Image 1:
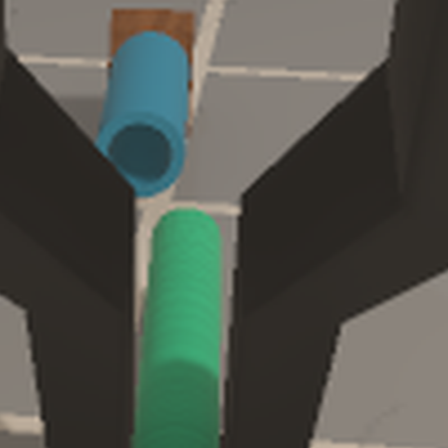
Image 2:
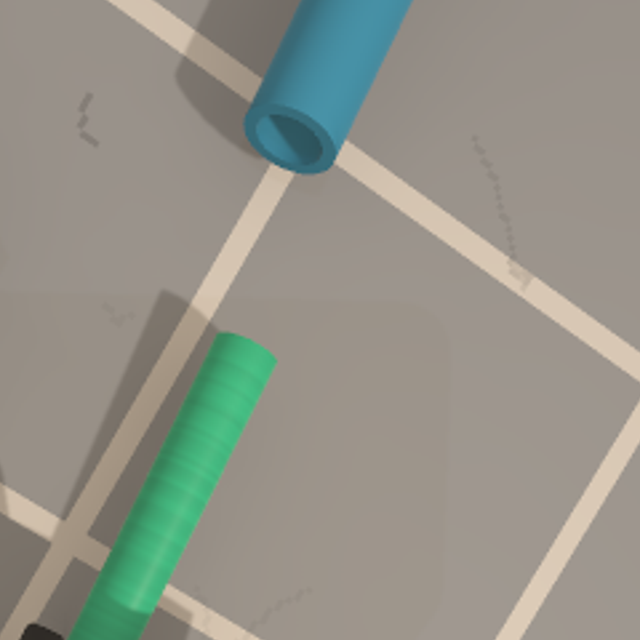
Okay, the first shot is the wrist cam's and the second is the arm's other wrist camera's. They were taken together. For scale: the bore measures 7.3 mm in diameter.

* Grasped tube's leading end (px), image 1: [186, 239]
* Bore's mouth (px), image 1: [139, 155]
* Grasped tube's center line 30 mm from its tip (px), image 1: [178, 397]
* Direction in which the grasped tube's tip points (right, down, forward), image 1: [0.07, -0.58, 0.81]
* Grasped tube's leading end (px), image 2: [246, 349]
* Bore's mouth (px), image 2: [289, 140]
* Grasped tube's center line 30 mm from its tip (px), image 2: [119, 606]
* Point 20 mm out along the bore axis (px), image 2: [201, 322]
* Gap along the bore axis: 19.8 mm
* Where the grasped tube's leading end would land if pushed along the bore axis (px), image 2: [331, 174]
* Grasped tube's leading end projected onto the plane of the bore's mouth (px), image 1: [189, 167]
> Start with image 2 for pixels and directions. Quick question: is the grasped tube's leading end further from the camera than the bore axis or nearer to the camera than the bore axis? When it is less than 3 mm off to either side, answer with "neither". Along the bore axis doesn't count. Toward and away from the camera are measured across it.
neither
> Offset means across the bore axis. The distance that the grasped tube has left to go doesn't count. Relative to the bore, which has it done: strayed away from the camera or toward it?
away
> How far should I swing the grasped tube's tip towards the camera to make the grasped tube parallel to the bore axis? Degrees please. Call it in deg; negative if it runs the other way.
-2
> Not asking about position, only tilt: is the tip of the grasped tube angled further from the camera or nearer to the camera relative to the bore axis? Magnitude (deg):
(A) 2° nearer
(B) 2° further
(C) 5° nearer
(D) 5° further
A
